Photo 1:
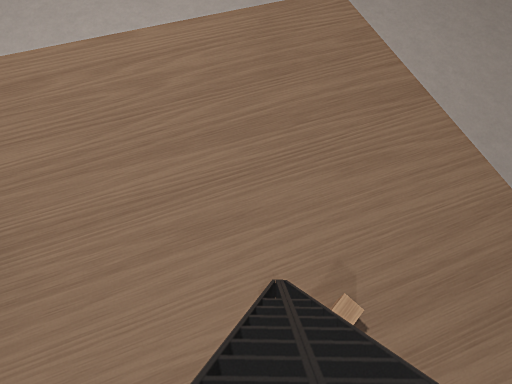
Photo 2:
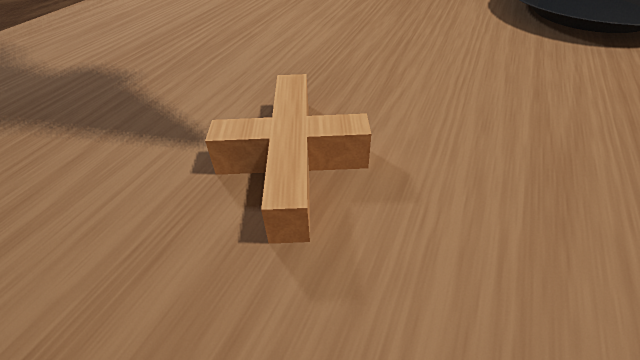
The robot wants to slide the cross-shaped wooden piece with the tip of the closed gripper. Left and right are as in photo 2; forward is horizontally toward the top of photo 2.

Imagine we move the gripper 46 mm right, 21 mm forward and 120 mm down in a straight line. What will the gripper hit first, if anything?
Nothing
